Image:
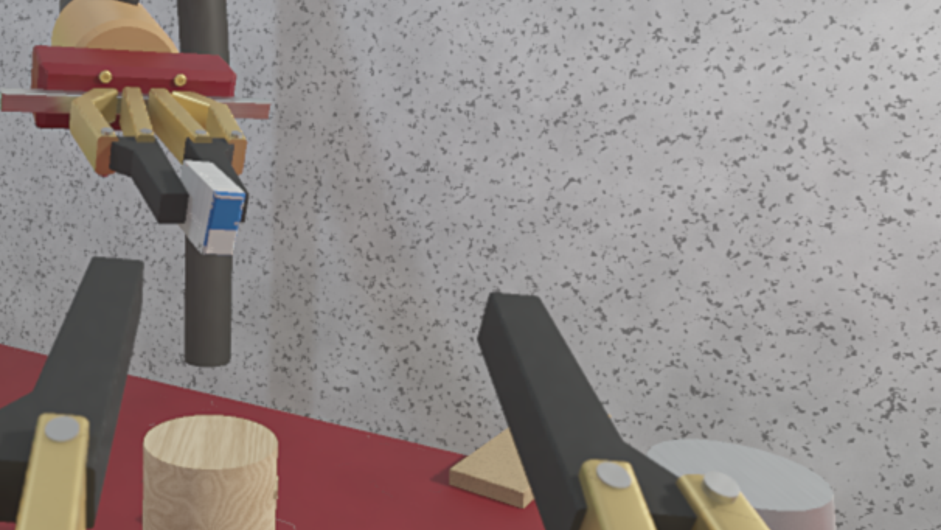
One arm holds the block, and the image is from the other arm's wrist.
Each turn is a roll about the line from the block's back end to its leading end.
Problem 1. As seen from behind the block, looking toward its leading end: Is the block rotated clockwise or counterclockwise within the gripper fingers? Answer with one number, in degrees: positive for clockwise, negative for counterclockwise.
-5

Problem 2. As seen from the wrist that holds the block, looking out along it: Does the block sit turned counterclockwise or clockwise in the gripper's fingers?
counterclockwise

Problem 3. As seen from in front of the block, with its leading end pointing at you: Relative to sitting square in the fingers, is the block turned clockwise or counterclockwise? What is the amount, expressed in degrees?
clockwise, 5 degrees
